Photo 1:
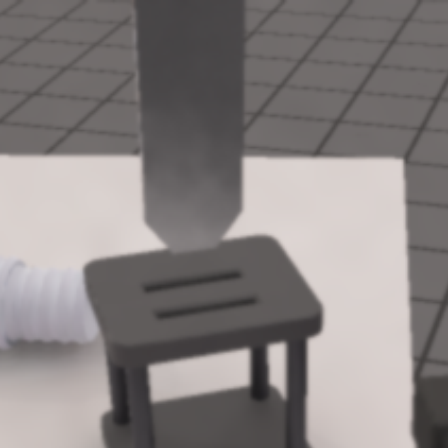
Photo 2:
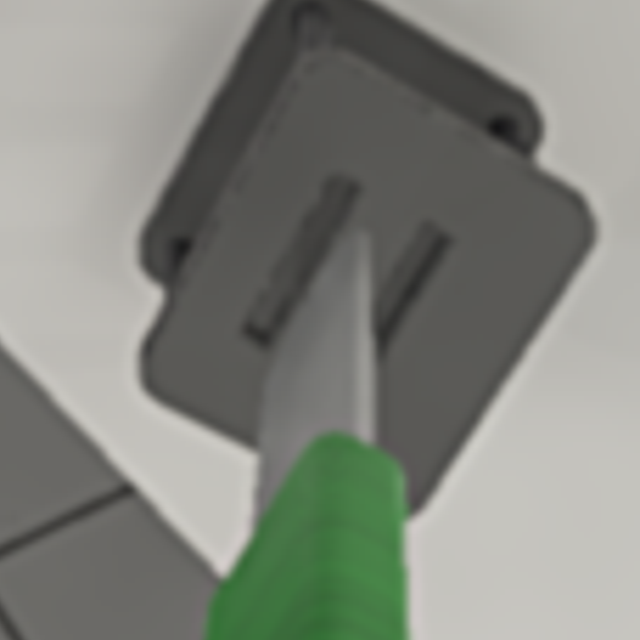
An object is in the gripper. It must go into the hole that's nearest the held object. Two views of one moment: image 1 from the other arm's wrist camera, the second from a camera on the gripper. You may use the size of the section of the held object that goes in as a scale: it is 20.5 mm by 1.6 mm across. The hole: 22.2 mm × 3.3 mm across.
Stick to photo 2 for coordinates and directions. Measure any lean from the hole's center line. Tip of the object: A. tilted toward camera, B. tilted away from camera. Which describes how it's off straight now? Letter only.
B
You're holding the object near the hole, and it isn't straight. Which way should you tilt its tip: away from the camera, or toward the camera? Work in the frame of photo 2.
toward
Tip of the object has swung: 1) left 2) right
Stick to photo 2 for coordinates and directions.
2
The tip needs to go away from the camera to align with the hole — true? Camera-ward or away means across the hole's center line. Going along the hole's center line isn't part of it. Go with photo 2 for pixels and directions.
Yes
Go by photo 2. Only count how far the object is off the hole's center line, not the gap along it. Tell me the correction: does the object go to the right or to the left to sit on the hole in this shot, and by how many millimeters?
To the left, 2 millimeters
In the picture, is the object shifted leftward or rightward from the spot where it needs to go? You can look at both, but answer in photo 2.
It's shifted rightward.
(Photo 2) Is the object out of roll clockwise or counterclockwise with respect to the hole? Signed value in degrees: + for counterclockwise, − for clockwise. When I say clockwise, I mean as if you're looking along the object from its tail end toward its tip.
0
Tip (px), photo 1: x=194, y=249
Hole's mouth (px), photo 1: x=207, y=306
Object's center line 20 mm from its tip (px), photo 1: x=192, y=161
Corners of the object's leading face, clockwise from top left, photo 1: x=172, y=251, x=215, y=245, x=216, y=247, x=172, y=253
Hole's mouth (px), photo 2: x=300, y=262
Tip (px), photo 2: x=317, y=288
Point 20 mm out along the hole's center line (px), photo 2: x=310, y=323
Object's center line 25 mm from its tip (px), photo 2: x=314, y=363
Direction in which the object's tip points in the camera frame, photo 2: [0.00, -0.51, 0.86]
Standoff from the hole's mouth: 14 mm
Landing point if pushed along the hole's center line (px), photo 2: x=310, y=247
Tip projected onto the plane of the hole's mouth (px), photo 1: x=197, y=307
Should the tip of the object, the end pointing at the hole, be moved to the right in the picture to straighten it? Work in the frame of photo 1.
Yes
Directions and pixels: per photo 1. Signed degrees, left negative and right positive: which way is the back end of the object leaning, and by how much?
+2°
